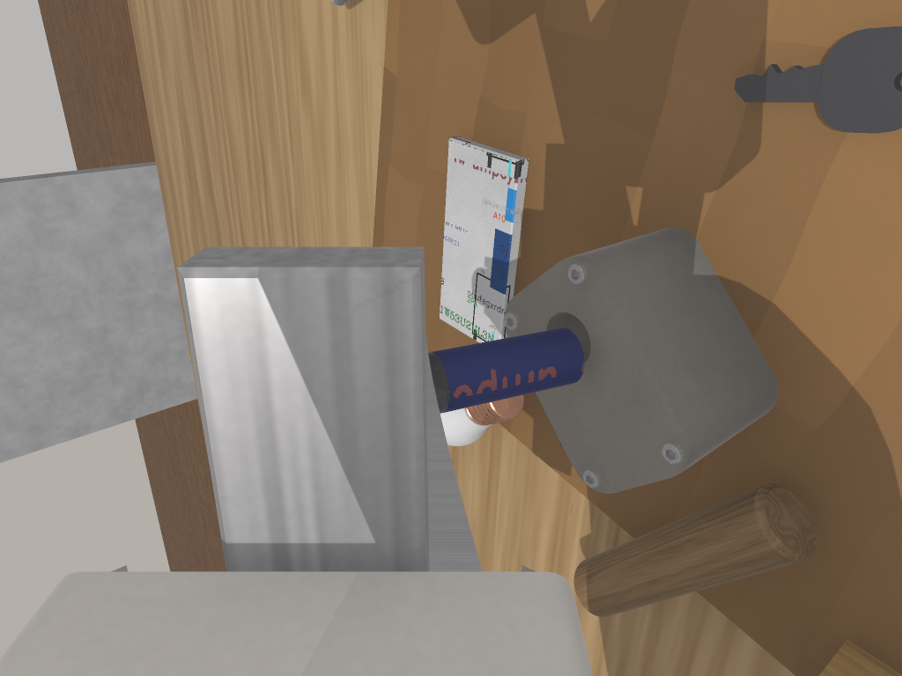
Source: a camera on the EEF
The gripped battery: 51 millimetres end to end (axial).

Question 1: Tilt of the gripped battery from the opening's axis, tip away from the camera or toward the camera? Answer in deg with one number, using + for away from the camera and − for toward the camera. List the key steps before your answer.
Tip at [568, 355]
30 mm back along its center line: [461, 377]
If it were straight, that would be at [480, 393]
The difference has a component of 13.9 px away from the camera
At about 2.53 px/mm, that's 13.9 / 2.53 = 5.5 mm
Its back end leans asin(5.5 / 30) = 11° that way, so its tip points toward the camera
=> -11
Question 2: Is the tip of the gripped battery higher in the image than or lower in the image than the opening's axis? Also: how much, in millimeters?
Lower, 3.6 mm
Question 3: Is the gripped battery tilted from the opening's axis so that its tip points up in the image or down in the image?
Down
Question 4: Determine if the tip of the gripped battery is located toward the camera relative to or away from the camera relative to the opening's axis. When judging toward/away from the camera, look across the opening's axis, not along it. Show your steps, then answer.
Tip at [568, 355], opening at [567, 340]
Gap along the axis ≈ 3.6 mm
Pushed straight in, it lands at [577, 351]
Its miss has a component of 4.8 px toward the camera
Scale that way ≈ 2.79 px/mm
Offset = 4.8 / 2.79 = 1.7 mm
=> Toward
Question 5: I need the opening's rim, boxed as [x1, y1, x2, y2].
[546, 312, 590, 367]
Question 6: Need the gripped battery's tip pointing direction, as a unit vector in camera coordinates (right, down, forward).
[0.90, -0.16, 0.40]
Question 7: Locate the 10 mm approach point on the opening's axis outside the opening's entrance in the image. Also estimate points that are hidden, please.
[541, 351]
